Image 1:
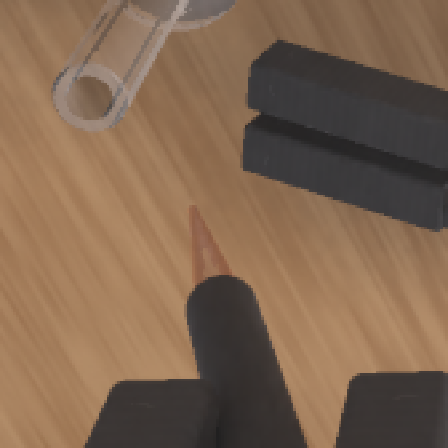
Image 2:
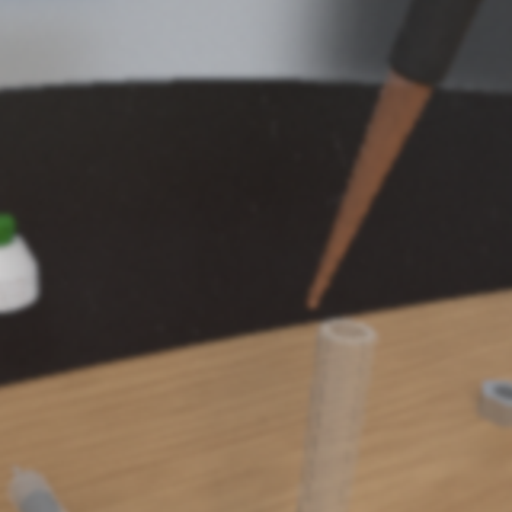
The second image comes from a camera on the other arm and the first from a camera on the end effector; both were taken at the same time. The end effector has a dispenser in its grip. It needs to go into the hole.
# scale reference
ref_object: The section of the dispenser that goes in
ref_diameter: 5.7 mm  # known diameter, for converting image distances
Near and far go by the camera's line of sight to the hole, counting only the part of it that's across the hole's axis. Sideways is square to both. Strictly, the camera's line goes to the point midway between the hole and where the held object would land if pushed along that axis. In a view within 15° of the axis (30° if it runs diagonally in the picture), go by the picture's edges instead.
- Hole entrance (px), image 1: (89, 98)
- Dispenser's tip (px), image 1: (192, 209)
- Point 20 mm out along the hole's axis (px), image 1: (48, 165)
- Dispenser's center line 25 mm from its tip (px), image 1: (210, 269)
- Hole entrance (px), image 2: (347, 330)
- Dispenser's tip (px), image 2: (311, 304)
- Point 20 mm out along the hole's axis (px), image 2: (362, 220)
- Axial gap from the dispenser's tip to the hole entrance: 10.8 mm
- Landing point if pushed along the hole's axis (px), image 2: (303, 369)
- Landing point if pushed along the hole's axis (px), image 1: (208, 172)
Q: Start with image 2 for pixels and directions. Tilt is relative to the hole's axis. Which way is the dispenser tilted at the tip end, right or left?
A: Left
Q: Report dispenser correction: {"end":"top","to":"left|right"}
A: {"end":"top","to":"left"}
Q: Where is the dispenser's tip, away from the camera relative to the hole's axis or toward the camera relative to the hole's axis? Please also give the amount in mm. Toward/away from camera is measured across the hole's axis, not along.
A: 17.5 mm toward
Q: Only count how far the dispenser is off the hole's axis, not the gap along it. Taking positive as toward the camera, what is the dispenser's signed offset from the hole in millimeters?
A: +17.5 mm
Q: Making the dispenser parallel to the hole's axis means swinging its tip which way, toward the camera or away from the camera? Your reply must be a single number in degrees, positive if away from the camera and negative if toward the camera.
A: -12.8
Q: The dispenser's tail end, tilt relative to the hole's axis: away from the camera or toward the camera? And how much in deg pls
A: 12.8 deg toward
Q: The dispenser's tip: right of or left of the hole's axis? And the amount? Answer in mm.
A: 6.3 mm left
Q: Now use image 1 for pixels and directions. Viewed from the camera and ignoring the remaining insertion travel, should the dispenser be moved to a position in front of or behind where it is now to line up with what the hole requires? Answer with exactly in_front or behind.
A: in_front
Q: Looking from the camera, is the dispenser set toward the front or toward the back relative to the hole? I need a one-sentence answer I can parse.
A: It is set toward the back.
